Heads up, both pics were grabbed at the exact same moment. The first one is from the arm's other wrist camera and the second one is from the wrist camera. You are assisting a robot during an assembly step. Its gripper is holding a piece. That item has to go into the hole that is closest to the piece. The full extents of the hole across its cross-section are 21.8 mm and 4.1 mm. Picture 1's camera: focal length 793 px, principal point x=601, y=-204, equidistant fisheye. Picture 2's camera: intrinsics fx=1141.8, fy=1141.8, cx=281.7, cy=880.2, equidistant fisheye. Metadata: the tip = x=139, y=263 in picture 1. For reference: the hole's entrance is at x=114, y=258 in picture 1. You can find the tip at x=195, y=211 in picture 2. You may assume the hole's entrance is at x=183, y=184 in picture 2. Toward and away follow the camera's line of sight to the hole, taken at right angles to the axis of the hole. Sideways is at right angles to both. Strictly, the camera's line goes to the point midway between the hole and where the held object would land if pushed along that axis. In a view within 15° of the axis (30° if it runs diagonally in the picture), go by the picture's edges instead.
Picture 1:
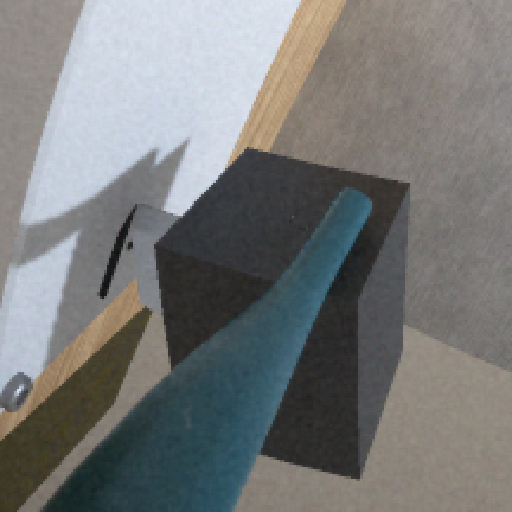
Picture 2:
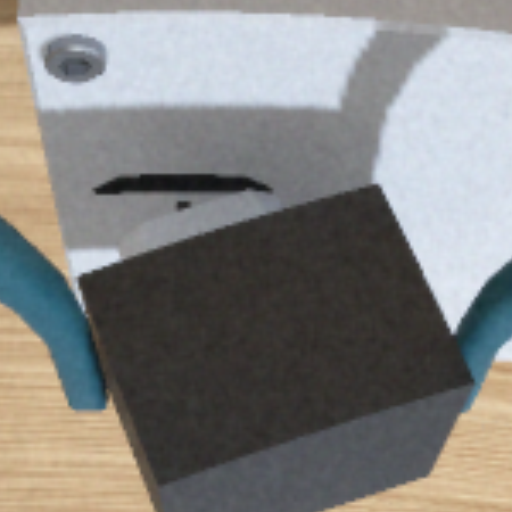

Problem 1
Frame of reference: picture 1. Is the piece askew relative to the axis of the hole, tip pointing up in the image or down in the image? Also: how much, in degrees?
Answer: Down, 15 degrees
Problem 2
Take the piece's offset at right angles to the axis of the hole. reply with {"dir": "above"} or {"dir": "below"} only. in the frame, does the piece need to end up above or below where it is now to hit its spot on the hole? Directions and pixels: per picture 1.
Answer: {"dir": "below"}
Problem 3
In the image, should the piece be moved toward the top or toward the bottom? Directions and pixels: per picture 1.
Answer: Bottom
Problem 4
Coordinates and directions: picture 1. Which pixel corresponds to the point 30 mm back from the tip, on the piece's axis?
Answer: x=330, y=319
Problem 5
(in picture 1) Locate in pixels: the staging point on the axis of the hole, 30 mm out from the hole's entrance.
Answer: x=290, y=368
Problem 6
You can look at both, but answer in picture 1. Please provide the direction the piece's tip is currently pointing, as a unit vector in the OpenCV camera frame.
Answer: [-0.99, -0.13, -0.02]
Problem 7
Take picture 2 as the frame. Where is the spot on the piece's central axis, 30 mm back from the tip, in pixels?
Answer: x=286, y=419
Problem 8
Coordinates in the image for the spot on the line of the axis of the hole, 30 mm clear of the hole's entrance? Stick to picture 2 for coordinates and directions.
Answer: x=176, y=402
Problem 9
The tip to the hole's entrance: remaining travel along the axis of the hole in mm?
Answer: 3.6 mm
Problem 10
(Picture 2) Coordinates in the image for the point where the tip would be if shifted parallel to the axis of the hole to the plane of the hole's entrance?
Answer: x=196, y=187
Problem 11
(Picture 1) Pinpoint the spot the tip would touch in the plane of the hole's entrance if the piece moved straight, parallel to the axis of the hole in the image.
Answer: x=119, y=248
